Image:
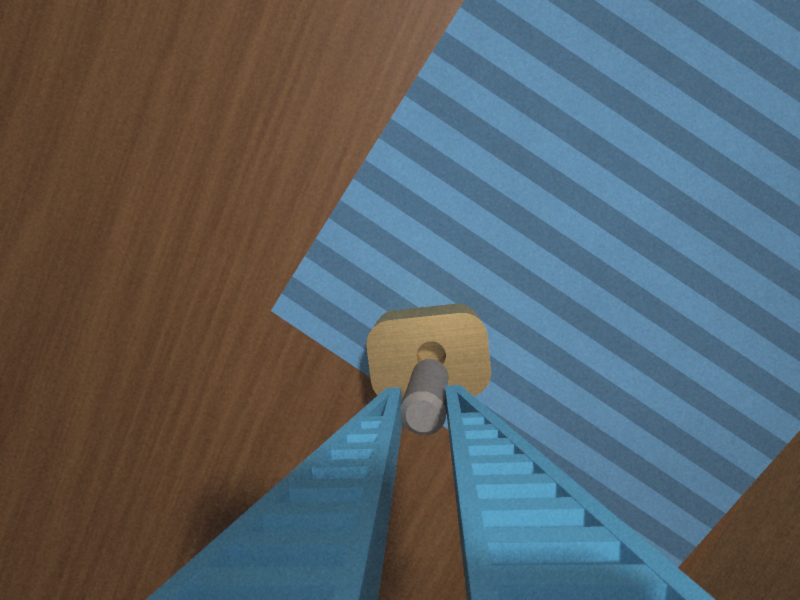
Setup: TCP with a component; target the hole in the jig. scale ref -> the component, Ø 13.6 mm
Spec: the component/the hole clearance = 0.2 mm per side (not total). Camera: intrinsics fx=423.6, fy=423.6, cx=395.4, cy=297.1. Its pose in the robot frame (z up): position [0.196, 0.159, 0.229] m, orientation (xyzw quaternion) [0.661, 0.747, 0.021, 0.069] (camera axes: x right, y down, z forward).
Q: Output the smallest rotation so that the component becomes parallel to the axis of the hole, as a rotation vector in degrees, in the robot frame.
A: [-4, -1, 0]
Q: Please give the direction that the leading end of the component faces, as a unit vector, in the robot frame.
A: [-0.02, 0.06, -1.00]
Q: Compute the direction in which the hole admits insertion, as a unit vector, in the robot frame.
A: [0.00, 0.00, -1.00]
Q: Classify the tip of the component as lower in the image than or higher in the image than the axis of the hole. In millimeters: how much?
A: 4 mm higher
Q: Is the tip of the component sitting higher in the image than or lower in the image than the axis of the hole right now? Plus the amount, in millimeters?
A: 4 mm higher
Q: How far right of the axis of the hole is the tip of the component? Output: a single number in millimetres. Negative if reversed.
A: -1
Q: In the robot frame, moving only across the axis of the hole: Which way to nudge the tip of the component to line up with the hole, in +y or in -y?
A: +y
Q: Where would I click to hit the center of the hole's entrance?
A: [431, 355]
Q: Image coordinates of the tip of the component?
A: [430, 374]
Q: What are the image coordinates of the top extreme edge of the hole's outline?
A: [431, 341]
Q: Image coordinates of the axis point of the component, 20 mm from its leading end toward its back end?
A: [426, 393]
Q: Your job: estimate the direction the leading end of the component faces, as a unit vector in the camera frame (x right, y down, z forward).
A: [0.14, -0.13, 0.98]
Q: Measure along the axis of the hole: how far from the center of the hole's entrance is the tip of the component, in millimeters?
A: Unclear from nearly end-on: roughly 39 to 61 mm. A look from the side would help.
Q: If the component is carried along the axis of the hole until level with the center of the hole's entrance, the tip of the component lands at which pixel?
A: [429, 347]
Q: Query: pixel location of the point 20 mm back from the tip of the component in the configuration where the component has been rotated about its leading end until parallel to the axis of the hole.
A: [430, 393]
